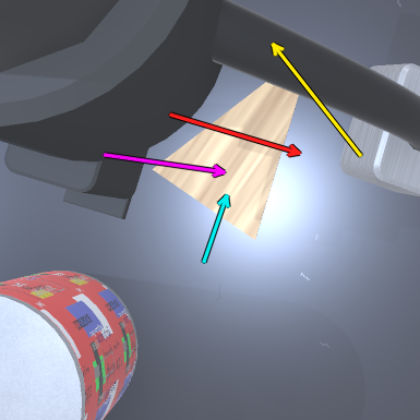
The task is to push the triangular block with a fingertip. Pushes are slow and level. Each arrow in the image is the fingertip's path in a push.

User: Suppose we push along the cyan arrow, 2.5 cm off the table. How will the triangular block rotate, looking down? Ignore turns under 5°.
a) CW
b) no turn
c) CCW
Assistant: b
